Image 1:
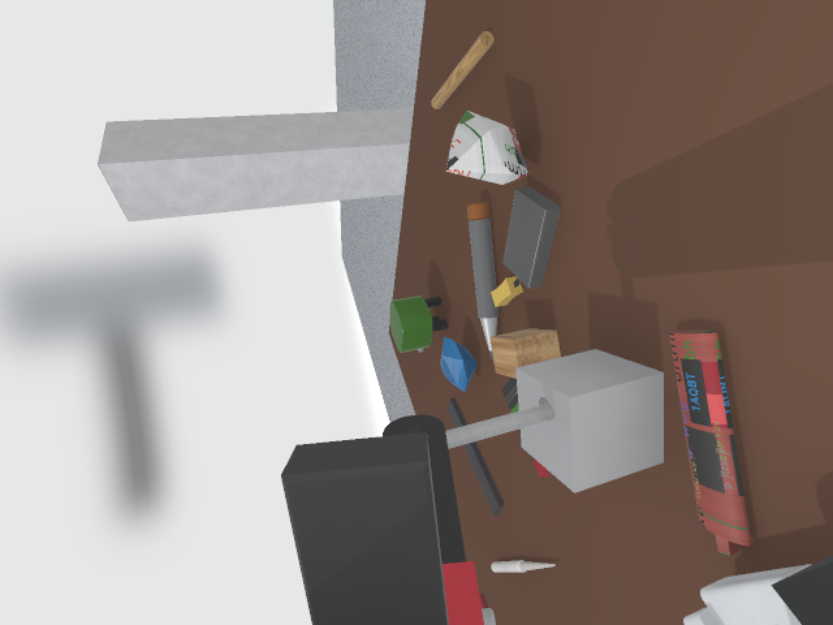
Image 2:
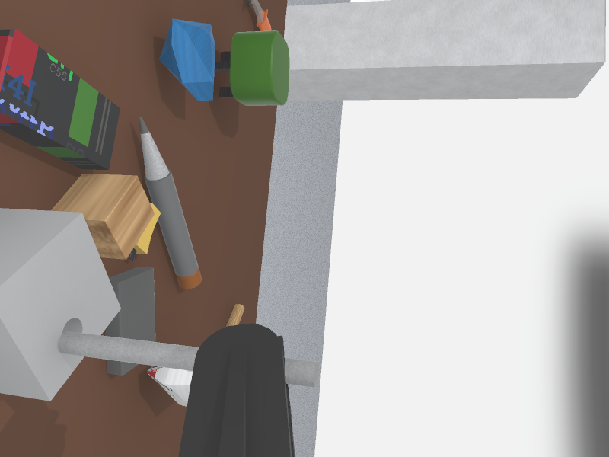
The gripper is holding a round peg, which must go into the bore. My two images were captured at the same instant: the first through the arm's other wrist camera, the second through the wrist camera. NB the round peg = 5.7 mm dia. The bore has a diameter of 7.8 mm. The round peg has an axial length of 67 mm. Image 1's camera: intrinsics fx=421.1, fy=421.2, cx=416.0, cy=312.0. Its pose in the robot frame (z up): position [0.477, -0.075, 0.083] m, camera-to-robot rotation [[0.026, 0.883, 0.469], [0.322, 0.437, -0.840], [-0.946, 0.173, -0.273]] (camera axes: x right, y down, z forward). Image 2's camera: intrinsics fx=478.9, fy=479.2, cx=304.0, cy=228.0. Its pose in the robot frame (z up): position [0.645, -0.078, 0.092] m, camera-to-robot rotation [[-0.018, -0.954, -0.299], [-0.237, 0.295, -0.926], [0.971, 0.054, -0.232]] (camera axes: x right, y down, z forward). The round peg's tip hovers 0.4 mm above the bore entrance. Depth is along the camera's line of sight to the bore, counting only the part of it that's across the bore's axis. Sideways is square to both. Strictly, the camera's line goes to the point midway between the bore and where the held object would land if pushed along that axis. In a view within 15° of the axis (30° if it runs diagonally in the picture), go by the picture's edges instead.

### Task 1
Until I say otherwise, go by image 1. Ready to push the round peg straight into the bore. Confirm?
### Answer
No. Shift the round peg 1.7 mm toward the top of the picture and 3.1 mm further from the camera. Then slide it straight in.
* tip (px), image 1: (549, 411)
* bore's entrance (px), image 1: (545, 407)
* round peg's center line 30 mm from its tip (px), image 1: (473, 432)
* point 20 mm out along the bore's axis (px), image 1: (496, 421)
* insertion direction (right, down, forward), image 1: [0.95, -0.17, 0.27]
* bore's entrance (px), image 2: (72, 332)
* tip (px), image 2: (65, 342)
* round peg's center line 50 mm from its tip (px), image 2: (245, 365)
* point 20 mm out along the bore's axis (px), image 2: (139, 340)
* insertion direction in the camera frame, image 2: [-0.97, -0.05, 0.23]
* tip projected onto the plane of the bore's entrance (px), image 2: (64, 342)
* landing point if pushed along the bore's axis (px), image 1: (550, 411)
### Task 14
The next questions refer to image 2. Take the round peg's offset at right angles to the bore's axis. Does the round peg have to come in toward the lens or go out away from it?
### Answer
out
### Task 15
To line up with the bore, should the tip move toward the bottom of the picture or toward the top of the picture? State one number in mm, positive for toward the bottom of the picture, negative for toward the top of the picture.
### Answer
-2.8
